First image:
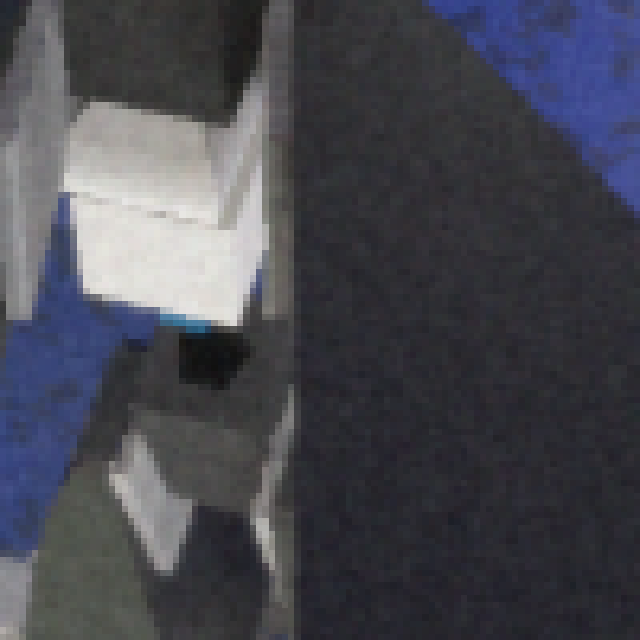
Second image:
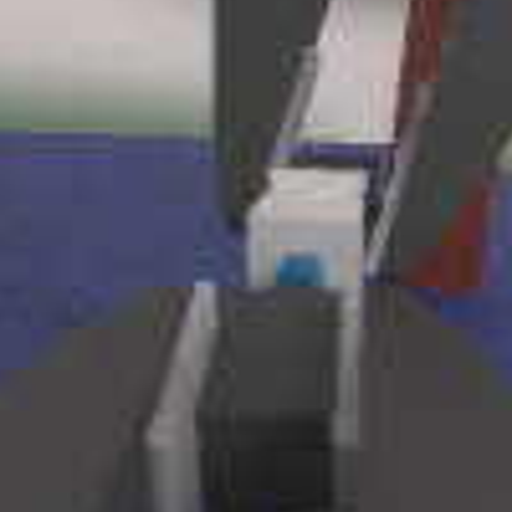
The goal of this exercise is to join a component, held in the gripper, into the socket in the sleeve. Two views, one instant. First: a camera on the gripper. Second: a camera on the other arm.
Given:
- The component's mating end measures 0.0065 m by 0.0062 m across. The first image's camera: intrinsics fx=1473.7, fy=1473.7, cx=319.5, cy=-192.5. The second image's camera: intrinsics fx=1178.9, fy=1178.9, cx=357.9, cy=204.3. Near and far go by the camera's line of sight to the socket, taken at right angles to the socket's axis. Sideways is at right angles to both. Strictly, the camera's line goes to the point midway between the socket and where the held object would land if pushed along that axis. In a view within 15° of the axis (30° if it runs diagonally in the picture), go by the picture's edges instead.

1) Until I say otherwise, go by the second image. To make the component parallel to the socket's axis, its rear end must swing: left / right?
Left
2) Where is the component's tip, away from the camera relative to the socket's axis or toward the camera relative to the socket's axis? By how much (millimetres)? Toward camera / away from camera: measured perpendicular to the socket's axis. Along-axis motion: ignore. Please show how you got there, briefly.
The second image: tip at (292, 296), socket at (288, 342)
The first image: tip at (192, 302), socket at (212, 353)
Let g be the gap along the axis, d the offset away from the second image's camera, and s the offset to the right in the second image
s ≈ -0.2 mm
In the second image it looks 5.3 mm out along the axis: 0.49 g - 0.87 d = 5.3
In the first image it looks 4.7 mm out along the axis: 0.43 g + 0.8 d - 0.42 s = 4.7
Solving: g = 10.8 mm, d = 0.0 mm
Final answer: 0.0 mm
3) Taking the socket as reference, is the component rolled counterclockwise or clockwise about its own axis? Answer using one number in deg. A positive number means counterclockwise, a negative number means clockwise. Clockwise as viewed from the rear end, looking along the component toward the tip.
2
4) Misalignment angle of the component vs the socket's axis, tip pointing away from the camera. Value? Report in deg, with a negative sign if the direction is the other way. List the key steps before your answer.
Tip at (292, 296)
50 mm back along its center line: (330, 205)
If it were straight, that would be at (313, 150)
The difference has a component of 50.8 px away from the camera
At about 6.01 px/mm, that's 50.8 / 6.01 = 8.5 mm
Its rear end leans asin(8.5 / 50) = 10° that way, so its tip points toward the camera
Final answer: -10
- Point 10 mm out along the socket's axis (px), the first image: (196, 305)
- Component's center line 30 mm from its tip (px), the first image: (175, 70)
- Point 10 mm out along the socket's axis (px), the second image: (294, 300)
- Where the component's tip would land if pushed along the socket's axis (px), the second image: (285, 341)
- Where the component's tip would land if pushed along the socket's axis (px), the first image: (209, 353)
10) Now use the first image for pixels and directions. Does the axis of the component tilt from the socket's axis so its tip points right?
No
